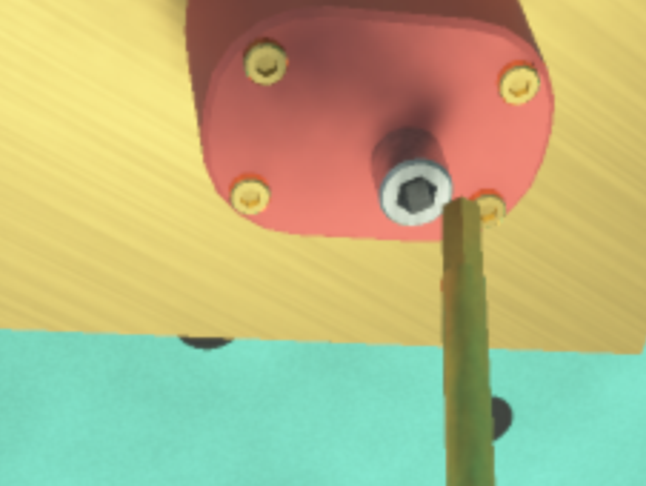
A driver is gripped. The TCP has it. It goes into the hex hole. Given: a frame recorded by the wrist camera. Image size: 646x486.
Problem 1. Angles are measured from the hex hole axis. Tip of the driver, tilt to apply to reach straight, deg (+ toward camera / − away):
-3°

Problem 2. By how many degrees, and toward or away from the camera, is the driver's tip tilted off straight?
3 degrees, toward the camera.

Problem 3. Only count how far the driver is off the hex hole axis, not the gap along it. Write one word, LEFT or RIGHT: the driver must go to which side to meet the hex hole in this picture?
LEFT

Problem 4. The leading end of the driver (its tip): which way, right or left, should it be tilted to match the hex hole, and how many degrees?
Left, 10°

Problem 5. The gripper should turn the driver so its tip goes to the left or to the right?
So the tip goes to the left.

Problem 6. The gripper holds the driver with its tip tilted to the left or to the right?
The tip is tilted to the right.

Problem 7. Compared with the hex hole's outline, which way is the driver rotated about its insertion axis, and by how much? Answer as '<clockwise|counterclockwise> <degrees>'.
counterclockwise 11

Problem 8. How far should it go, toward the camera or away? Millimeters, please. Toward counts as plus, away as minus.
-1.5 mm

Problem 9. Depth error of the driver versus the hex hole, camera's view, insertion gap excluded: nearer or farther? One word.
nearer

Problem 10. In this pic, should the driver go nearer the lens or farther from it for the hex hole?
Farther
